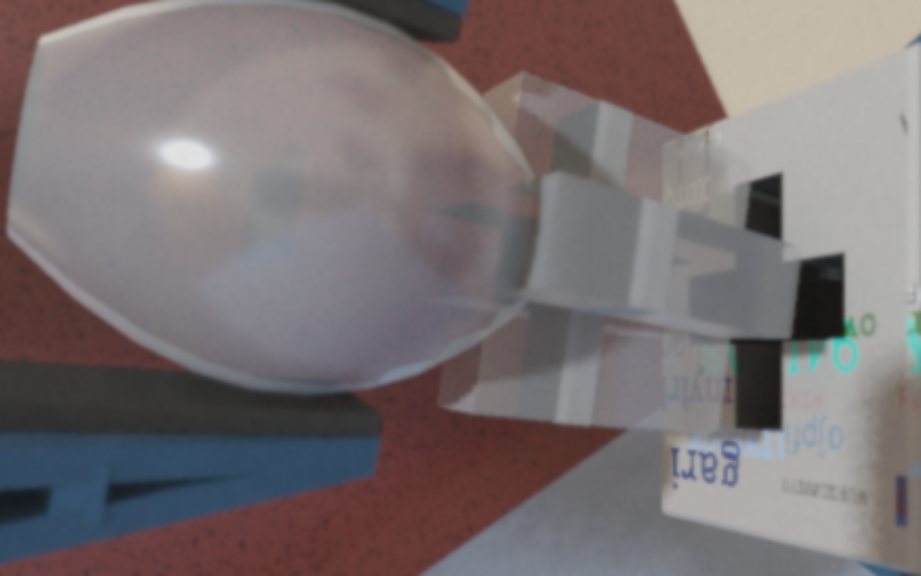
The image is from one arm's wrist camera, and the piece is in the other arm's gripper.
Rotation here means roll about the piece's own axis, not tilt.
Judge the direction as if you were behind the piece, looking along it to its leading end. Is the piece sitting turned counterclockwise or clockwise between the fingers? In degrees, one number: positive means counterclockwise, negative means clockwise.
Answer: 12

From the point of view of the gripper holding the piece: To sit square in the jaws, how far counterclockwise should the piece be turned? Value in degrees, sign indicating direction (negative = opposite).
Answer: -12

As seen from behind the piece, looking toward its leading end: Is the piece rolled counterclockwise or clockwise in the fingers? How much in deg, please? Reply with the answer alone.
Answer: counterclockwise, 12 deg

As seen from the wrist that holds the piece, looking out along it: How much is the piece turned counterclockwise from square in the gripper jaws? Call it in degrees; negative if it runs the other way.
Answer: 12
